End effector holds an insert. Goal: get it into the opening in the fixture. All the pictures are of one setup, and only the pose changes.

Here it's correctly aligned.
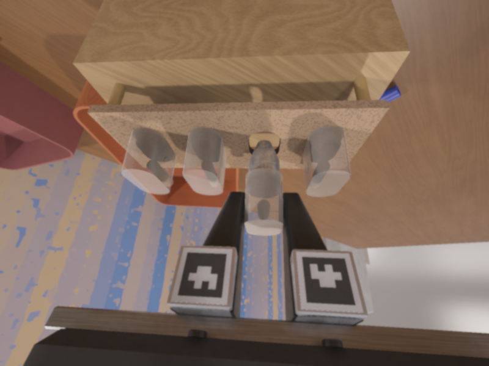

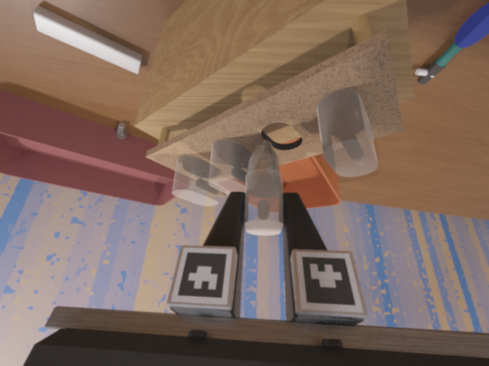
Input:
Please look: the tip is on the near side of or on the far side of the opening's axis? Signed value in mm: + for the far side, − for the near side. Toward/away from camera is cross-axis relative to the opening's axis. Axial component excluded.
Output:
4.4
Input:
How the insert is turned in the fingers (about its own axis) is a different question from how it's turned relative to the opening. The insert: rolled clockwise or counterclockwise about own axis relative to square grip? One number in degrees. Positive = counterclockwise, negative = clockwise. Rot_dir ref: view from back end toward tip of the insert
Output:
0
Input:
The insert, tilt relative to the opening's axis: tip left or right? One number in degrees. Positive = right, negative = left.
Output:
0
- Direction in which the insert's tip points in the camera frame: [0.04, -0.92, 0.40]
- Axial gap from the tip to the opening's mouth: 1.6 mm

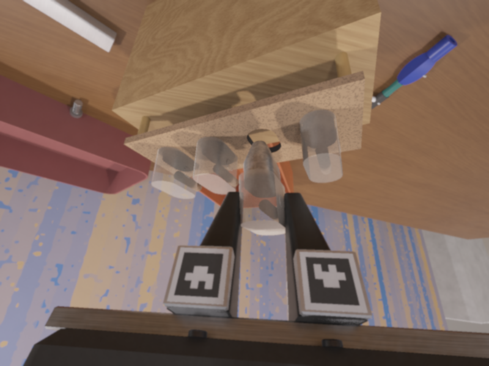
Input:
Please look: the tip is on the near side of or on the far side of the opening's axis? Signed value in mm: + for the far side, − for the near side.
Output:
-5.3
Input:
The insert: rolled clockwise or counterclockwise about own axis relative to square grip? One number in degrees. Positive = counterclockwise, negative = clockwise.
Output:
20
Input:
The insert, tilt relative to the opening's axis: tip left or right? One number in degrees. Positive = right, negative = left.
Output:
-4
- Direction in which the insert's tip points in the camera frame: [-0.02, -0.91, 0.41]
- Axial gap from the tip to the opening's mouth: 6.0 mm

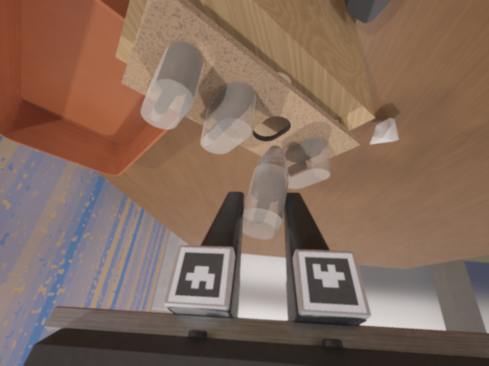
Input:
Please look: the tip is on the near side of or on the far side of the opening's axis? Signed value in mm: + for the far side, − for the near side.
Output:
-3.1
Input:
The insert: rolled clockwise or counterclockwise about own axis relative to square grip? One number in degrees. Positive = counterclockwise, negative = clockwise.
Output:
-9
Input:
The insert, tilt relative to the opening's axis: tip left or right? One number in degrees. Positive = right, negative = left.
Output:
7
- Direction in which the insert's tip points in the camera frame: [0.24, -0.80, 0.55]
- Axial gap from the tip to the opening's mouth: 17.4 mm

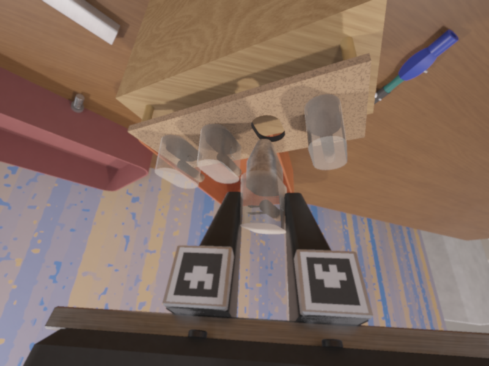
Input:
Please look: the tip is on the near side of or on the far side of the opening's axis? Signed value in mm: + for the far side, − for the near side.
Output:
-4.7
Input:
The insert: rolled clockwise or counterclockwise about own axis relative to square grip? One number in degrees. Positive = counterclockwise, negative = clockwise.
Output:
19
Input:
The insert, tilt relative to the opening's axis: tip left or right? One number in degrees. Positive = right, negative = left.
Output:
0
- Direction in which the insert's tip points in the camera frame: [0.04, -0.94, 0.35]
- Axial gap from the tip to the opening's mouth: 12.1 mm

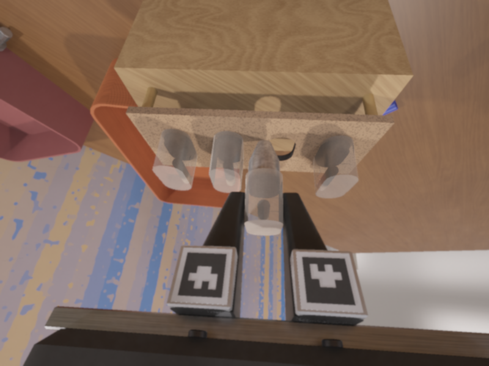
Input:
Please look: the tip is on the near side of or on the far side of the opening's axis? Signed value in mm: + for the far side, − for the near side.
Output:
-12.1
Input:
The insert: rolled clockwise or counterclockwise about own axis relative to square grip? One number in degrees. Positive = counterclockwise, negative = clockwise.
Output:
0
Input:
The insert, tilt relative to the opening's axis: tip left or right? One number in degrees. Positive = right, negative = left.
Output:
-1
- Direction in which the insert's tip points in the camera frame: [0.04, -0.92, 0.40]
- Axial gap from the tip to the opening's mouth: 5.5 mm

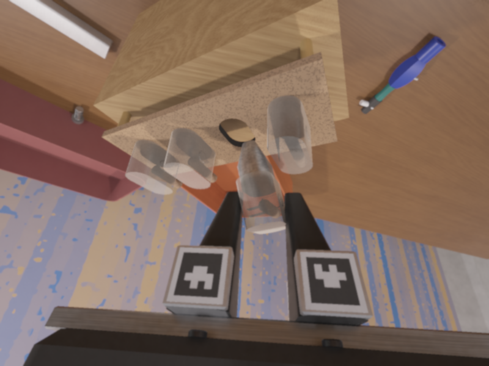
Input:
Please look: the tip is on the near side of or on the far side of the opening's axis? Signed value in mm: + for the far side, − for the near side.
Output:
-3.7
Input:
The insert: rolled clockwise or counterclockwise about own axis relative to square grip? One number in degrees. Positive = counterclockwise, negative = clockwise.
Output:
16
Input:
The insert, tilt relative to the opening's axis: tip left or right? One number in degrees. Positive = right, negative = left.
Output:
-15
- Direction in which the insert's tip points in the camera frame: [-0.19, -0.92, 0.35]
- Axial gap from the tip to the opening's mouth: 9.4 mm
